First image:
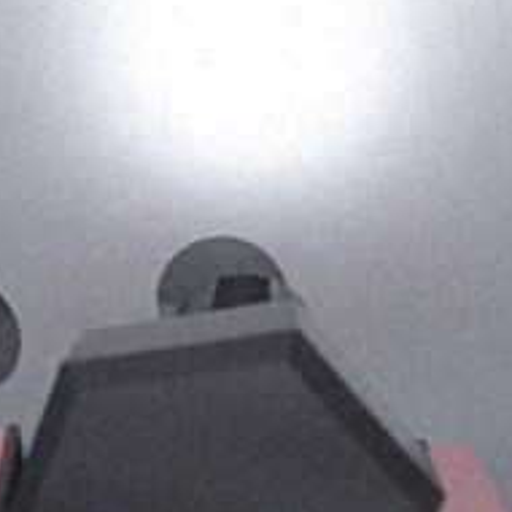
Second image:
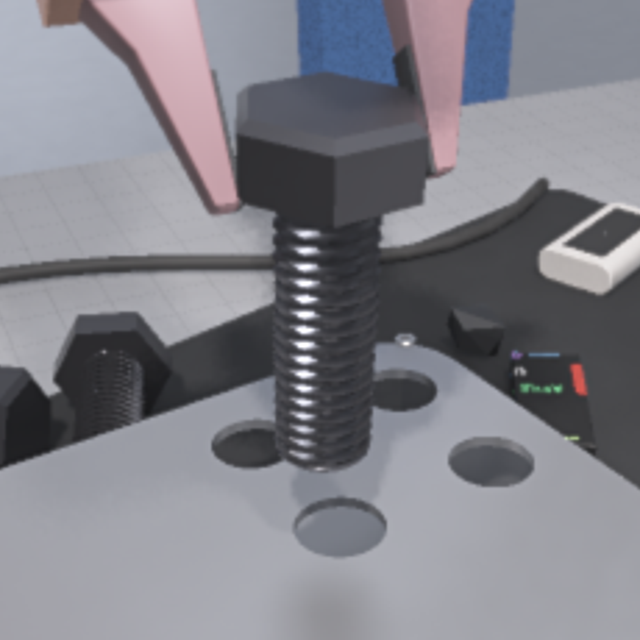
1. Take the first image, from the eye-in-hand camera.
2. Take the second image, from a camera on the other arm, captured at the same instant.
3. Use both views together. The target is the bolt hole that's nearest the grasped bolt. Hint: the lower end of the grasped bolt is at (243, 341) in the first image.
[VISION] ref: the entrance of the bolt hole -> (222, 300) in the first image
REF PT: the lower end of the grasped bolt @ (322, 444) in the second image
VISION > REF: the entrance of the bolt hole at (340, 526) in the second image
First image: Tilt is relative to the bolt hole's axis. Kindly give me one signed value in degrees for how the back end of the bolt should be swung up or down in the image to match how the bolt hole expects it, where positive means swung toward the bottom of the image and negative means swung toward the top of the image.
+2.3°
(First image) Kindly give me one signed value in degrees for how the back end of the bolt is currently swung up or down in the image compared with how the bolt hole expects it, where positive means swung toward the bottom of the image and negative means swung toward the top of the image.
-2.3°
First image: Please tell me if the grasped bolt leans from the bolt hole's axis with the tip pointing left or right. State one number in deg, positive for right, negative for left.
1.5
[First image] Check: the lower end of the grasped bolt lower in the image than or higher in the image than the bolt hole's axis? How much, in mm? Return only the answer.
Lower, 0.6 mm
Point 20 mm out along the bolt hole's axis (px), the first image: (218, 333)
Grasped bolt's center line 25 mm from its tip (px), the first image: (236, 389)
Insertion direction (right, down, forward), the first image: [0.03, 0.05, 1.00]
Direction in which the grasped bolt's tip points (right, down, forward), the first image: [0.06, 0.09, 0.99]
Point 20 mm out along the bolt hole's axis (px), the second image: (339, 451)
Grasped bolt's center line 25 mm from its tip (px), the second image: (325, 340)
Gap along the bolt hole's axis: 22.2 mm
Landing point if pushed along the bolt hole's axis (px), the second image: (325, 528)
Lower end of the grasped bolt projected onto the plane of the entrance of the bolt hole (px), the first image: (243, 304)
